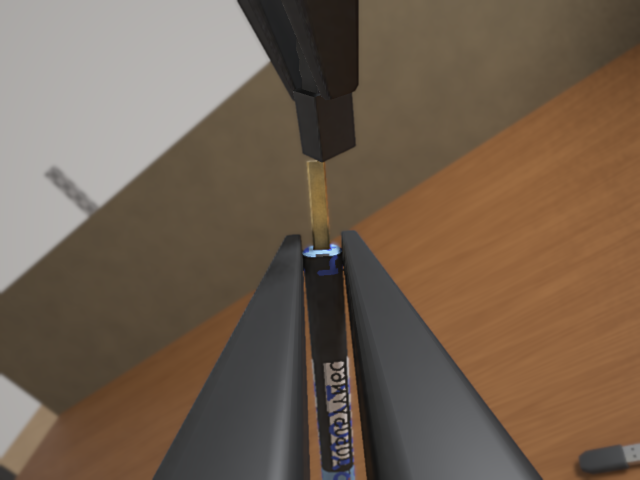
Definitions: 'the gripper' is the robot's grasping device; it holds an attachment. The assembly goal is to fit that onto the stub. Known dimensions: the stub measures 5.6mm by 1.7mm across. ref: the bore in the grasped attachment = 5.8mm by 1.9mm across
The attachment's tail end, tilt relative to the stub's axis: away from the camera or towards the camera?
towards

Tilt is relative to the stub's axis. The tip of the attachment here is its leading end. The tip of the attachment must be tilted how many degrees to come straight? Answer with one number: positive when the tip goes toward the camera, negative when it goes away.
+15°

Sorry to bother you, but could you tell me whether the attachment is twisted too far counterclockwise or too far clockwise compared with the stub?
Counterclockwise

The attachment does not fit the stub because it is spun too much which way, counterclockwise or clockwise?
counterclockwise

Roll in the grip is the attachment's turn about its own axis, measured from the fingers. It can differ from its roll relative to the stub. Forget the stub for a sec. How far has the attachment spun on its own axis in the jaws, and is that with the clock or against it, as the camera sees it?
13 degrees against the clock

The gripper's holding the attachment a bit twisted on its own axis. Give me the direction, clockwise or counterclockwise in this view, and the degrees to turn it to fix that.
Clockwise, 13°

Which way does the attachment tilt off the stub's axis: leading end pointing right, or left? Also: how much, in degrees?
right, 3°

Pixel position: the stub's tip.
[315, 160]

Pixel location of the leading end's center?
[329, 150]

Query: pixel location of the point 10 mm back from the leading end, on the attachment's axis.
[325, 118]

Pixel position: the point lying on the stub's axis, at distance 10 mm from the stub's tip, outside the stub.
[313, 126]

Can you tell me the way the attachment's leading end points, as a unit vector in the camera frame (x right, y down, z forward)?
[0.11, 0.81, 0.58]

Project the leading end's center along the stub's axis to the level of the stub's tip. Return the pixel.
[329, 157]

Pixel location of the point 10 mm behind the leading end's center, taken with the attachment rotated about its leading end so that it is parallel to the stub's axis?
[327, 116]
